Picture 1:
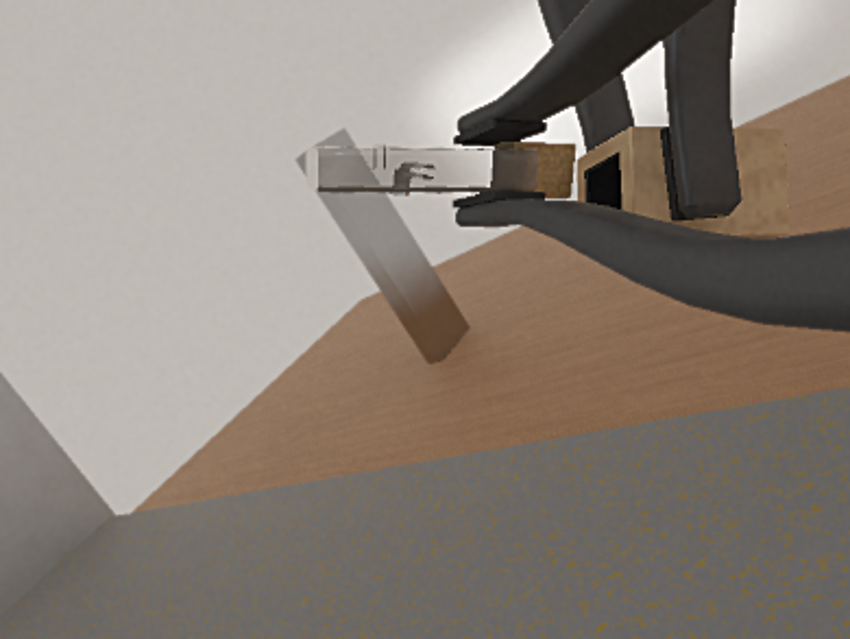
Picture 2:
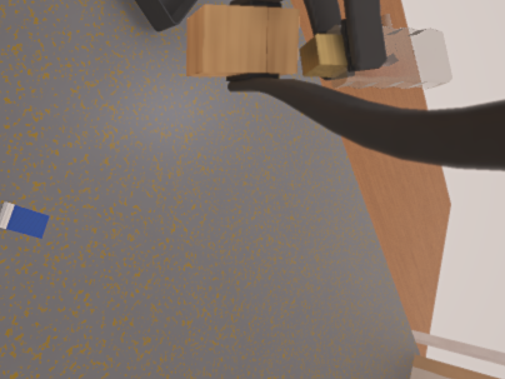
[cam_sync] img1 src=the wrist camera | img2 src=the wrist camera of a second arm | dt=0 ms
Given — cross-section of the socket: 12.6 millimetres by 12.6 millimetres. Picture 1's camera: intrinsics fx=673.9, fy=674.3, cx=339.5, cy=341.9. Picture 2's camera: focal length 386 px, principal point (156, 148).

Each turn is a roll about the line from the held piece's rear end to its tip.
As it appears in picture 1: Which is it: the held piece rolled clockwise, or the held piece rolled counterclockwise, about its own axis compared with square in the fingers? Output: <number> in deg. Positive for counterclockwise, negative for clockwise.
-10
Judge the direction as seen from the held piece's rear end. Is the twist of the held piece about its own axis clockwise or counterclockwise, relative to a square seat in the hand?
clockwise
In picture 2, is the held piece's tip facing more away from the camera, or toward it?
toward
